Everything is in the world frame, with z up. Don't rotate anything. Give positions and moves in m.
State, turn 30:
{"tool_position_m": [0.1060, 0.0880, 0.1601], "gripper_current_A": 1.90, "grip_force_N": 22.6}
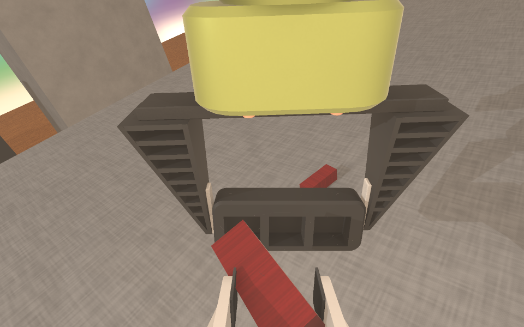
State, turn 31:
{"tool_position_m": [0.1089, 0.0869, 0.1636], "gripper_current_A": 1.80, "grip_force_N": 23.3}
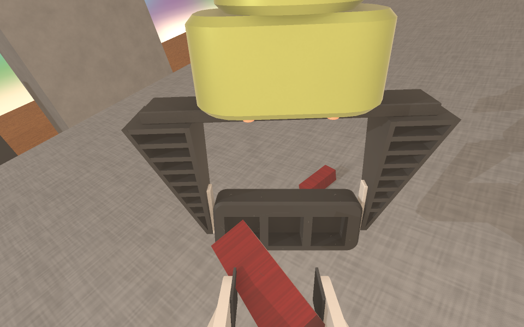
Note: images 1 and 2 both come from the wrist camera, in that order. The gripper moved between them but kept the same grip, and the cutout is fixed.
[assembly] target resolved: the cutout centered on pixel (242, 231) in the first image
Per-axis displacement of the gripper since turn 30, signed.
[0.0029, -0.0011, 0.0035]
